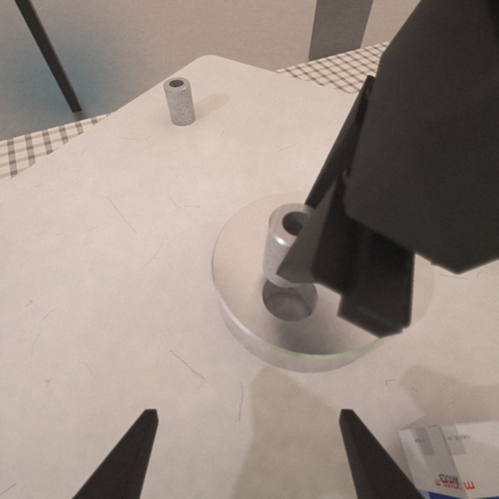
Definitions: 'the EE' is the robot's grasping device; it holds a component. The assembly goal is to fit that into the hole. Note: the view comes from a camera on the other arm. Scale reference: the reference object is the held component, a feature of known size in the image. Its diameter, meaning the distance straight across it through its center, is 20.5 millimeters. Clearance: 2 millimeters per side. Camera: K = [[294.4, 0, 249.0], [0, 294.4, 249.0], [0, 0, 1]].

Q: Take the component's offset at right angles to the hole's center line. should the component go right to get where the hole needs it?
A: yes
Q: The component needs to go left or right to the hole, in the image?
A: Right
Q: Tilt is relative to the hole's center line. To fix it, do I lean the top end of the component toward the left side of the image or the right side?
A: Left side
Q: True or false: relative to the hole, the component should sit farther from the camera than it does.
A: False
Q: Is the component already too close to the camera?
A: No
